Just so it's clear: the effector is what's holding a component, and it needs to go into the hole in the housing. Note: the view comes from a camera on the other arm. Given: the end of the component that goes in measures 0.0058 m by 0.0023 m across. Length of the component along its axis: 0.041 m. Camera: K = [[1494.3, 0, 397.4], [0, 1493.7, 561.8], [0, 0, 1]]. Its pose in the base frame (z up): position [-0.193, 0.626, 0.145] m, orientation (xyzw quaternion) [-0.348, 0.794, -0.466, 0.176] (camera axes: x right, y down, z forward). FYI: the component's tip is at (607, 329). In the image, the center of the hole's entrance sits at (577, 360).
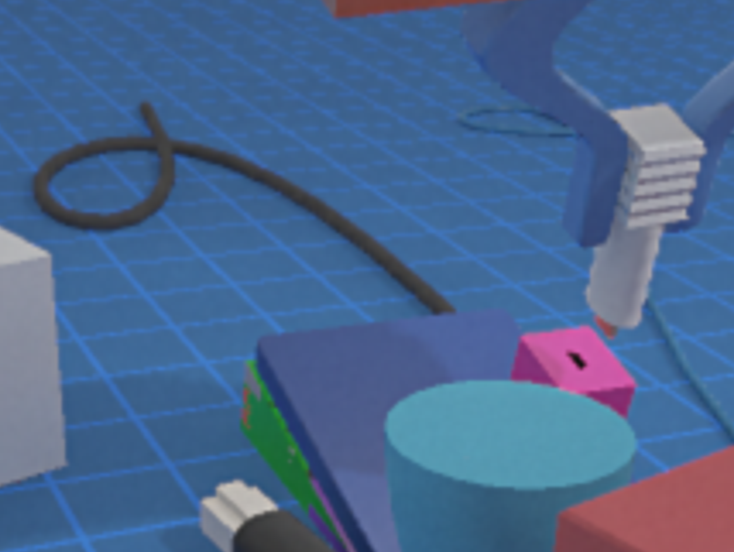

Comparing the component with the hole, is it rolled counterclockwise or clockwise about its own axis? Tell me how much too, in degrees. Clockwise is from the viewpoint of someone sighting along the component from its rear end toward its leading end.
Can't tell exactly from this view: somewhere between 28° clockwise and 18° counterclockwise. A closer look or another angle would help.
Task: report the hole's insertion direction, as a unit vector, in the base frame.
[0.23, -0.08, -0.97]
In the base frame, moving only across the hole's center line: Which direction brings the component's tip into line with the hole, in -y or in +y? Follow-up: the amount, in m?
0.0009 m -y
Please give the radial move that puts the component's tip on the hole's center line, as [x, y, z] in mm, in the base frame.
[4.9, -0.9, 1.2]
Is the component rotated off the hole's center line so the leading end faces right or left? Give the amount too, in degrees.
2° right
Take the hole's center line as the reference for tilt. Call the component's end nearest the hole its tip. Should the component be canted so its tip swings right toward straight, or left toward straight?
Left
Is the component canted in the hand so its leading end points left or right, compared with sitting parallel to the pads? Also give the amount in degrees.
0°
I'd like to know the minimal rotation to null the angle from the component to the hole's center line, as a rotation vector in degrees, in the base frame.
[4, 0, 1]
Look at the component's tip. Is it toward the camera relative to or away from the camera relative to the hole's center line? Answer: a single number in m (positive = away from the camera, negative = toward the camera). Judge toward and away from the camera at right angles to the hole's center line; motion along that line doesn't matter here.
-0.0036
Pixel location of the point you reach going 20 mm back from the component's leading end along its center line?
(629, 235)
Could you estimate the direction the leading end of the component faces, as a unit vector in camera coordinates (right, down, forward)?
[-0.09, 0.69, 0.72]
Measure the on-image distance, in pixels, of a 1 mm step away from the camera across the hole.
3.0
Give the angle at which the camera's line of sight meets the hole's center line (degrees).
56
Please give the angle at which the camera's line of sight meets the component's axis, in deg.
54
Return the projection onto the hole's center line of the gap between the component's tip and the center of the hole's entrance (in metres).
0.0103
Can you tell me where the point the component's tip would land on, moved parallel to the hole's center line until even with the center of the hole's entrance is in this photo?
(594, 375)
